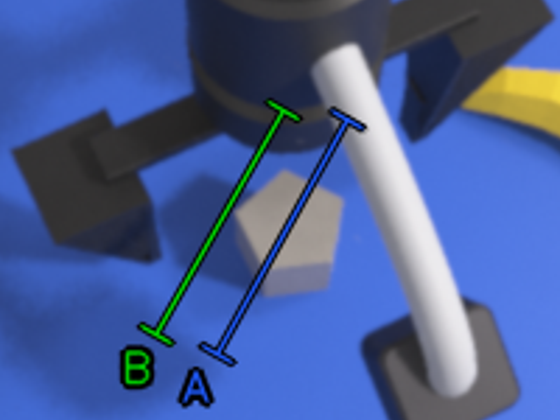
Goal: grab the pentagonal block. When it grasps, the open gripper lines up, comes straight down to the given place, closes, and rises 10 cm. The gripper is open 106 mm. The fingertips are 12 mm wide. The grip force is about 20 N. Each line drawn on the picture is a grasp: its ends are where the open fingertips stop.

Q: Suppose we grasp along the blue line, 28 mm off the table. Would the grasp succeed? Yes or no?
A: Yes
